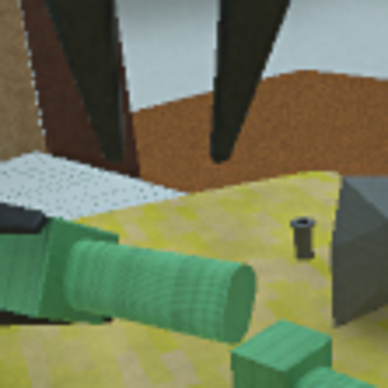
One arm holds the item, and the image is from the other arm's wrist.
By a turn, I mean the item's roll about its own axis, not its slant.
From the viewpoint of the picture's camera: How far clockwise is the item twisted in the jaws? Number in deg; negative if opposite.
-31

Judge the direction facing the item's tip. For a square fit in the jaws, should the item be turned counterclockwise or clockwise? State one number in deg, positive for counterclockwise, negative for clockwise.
-31

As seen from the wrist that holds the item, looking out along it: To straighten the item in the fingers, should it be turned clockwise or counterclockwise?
Counterclockwise

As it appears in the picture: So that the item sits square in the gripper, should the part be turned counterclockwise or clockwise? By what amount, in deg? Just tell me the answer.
Clockwise, 31°
